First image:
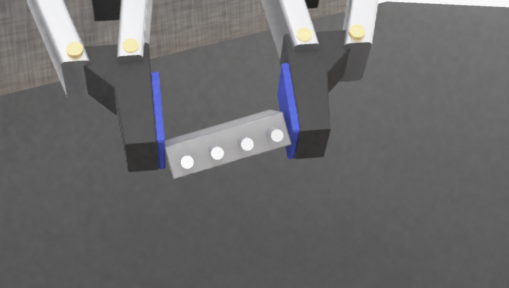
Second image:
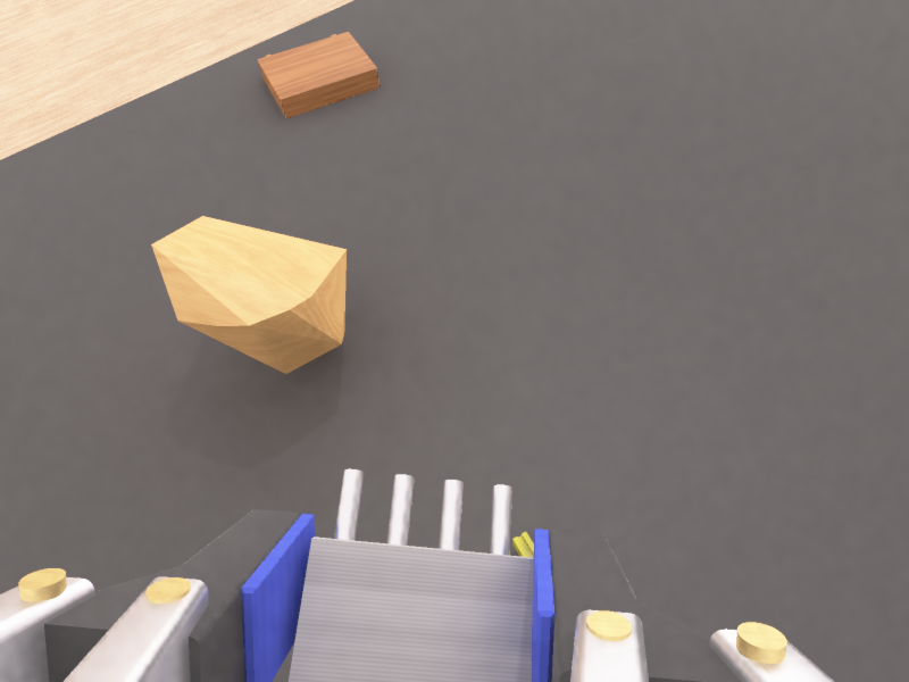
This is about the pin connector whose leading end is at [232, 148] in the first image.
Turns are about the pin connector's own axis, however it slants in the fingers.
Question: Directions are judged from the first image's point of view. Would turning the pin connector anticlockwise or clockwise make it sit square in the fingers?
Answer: clockwise
